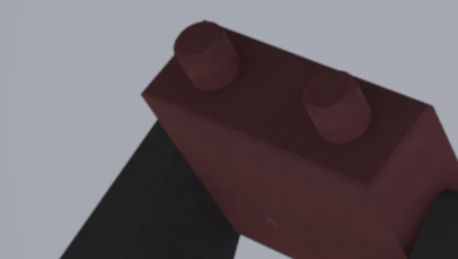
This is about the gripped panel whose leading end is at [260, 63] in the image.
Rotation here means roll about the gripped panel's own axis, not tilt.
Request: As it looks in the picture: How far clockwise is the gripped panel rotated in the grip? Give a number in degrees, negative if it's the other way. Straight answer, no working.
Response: 6
